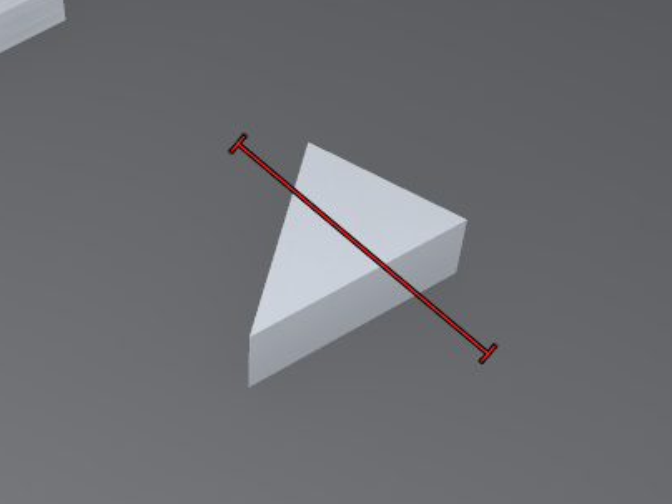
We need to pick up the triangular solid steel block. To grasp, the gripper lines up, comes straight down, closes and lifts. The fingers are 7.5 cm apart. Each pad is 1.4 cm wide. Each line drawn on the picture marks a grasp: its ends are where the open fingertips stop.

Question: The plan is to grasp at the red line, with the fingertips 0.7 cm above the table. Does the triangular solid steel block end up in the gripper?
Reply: Yes.
